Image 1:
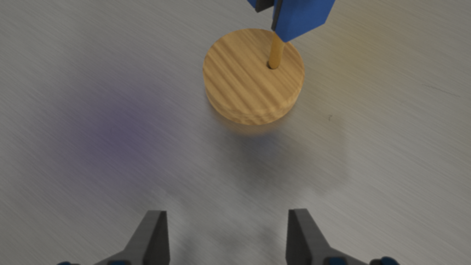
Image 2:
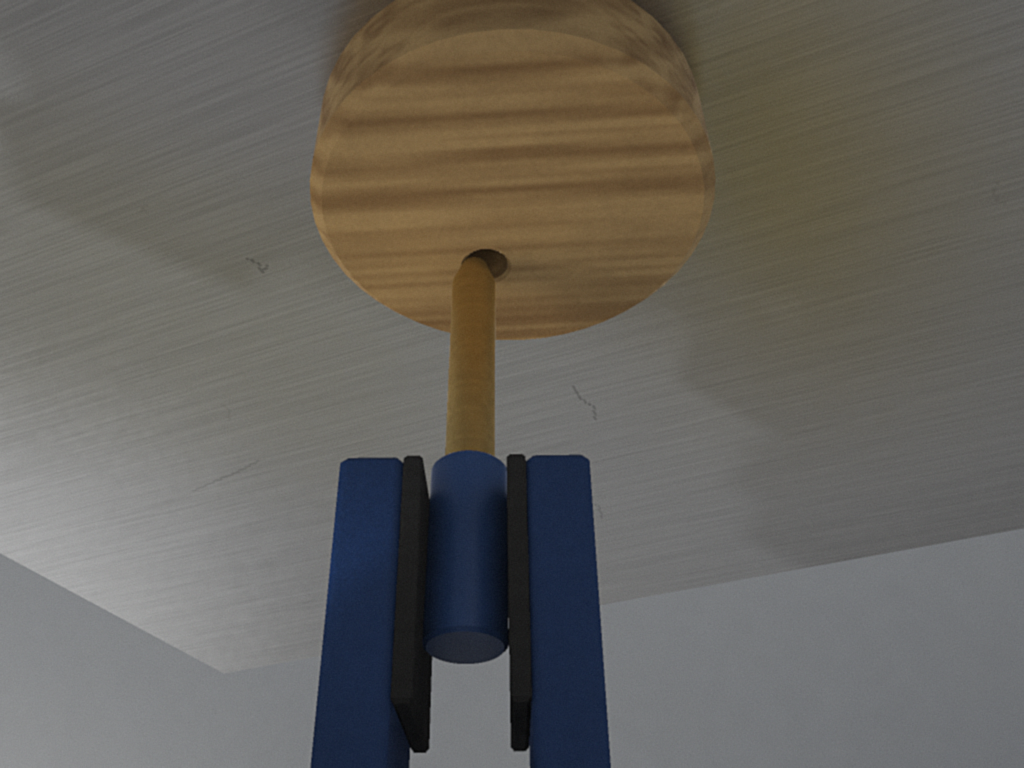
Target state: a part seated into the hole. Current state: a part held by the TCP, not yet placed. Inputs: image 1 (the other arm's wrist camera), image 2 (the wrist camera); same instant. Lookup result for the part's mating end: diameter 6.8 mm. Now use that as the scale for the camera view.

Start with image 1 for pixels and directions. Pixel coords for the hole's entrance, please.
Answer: [272, 63]
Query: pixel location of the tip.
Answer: [273, 66]
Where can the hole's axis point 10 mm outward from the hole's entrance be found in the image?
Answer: [274, 53]
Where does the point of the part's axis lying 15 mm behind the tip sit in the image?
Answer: [276, 50]
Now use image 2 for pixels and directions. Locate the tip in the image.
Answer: [474, 266]
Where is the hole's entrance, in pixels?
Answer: [486, 266]
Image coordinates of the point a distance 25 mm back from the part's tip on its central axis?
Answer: [471, 386]
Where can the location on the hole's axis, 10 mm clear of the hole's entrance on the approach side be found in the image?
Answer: [486, 313]
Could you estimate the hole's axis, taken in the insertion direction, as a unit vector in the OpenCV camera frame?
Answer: [-0.02, -0.80, 0.61]
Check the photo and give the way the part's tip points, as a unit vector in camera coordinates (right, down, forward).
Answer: [-0.01, -0.77, 0.63]
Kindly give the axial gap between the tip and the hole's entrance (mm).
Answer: 0
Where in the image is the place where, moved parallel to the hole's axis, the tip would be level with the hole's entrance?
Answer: [474, 265]
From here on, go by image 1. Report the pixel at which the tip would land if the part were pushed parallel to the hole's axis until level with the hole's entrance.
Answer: [273, 66]
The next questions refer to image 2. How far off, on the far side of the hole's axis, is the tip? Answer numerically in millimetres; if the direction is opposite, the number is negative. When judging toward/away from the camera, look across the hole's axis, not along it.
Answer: 0
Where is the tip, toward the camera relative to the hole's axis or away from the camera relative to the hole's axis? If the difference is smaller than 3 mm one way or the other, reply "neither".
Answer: neither
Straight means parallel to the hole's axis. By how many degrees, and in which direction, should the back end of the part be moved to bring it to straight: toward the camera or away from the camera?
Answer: 2°, away from the camera
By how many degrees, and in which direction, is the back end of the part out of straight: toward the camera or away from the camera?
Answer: 2°, toward the camera
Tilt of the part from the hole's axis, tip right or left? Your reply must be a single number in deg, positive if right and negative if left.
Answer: 1
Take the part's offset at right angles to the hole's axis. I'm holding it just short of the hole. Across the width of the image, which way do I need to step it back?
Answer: To the right.
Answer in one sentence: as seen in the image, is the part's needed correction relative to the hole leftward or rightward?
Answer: Its needed correction is rightward.
